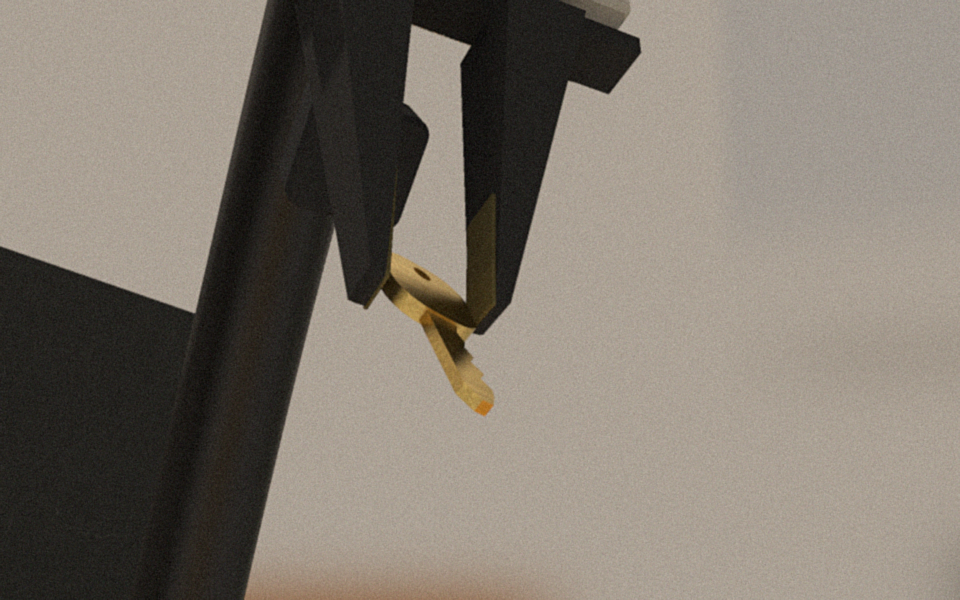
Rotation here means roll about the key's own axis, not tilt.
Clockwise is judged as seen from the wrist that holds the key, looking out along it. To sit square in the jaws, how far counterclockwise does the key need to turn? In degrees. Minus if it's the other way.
-16

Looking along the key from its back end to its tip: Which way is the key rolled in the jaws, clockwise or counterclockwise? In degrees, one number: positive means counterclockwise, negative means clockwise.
16
